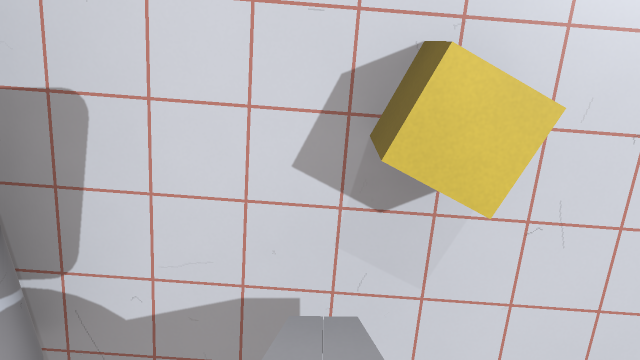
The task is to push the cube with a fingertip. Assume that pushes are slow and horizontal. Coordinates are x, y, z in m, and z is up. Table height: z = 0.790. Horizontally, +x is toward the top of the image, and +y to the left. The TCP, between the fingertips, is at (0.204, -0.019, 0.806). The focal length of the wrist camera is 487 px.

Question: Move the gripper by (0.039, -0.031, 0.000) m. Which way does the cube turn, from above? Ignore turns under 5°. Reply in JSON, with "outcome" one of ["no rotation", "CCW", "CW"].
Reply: {"outcome": "CCW"}

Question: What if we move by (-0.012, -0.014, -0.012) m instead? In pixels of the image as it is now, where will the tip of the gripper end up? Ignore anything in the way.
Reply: (382, 359)
